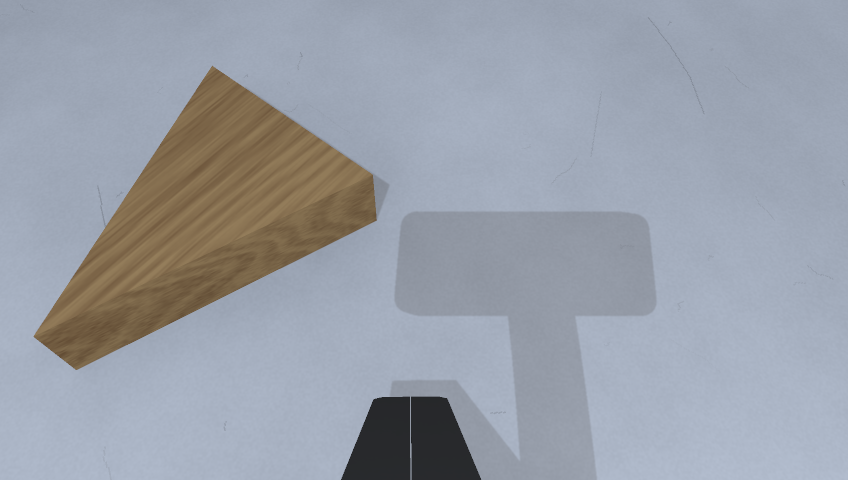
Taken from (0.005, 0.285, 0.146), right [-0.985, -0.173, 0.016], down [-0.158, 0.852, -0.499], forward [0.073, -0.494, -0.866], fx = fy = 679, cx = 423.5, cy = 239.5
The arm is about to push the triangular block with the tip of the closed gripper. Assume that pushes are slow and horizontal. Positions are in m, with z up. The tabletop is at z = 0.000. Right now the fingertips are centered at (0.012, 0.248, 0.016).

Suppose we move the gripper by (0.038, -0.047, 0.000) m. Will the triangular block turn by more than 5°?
Yes

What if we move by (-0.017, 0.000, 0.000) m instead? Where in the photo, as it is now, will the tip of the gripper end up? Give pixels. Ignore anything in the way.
(495, 421)

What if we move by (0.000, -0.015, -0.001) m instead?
(423, 337)
